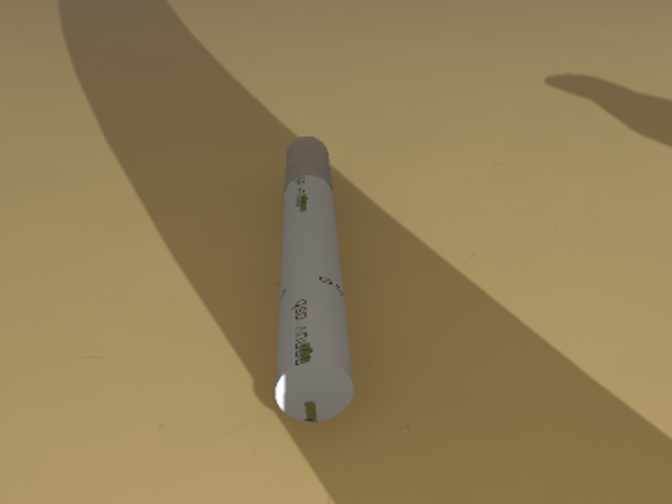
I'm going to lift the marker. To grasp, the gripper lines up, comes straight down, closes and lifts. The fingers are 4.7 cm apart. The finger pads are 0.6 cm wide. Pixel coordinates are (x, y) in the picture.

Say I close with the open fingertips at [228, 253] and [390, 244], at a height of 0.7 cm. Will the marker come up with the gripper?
Yes
